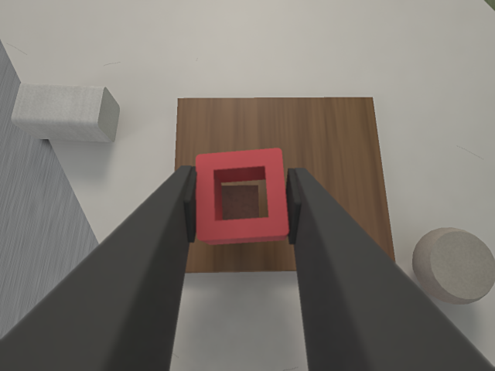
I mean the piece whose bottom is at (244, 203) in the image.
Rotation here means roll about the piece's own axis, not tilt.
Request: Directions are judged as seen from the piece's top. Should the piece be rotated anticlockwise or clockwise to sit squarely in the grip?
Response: Clockwise
